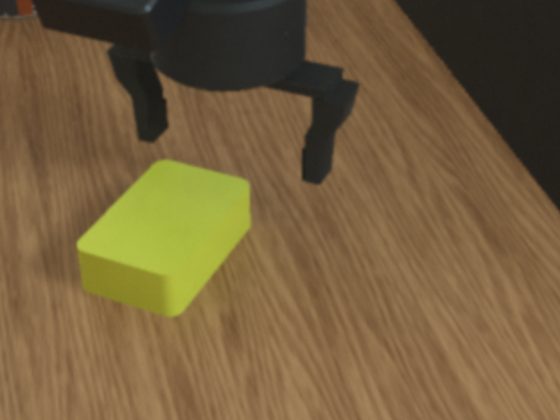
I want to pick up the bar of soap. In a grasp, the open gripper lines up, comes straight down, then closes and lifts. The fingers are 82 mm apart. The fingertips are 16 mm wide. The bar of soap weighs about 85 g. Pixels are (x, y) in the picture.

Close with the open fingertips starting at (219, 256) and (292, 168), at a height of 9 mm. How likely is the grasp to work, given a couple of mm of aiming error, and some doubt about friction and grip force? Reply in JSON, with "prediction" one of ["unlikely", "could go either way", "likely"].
{"prediction": "unlikely"}
